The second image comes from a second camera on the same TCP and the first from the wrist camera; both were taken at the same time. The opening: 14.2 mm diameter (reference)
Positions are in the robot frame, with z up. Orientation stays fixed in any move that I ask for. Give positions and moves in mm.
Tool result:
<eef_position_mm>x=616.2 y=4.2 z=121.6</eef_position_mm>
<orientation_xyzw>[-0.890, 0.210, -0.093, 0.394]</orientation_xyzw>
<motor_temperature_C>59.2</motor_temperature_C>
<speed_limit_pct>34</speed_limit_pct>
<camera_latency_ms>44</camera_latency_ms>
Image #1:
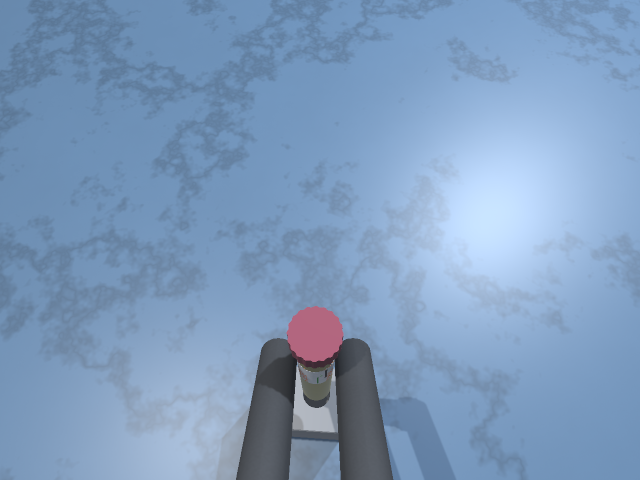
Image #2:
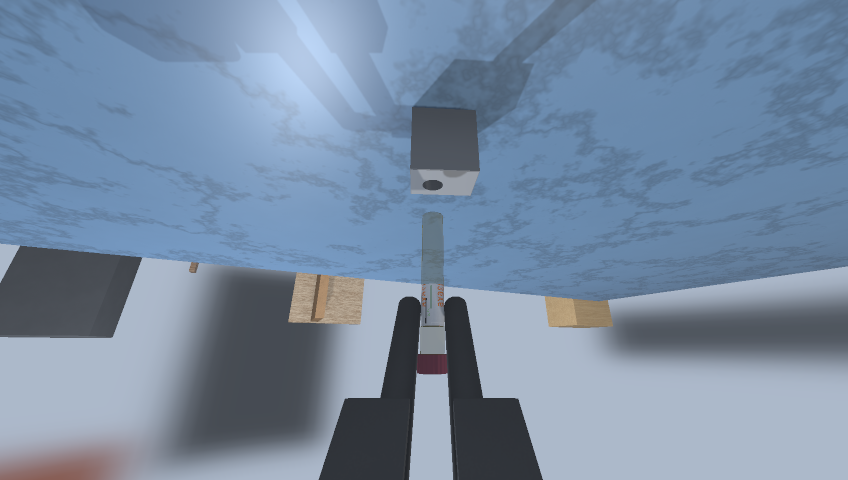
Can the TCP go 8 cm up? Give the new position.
x=616.2 y=4.2 z=201.6
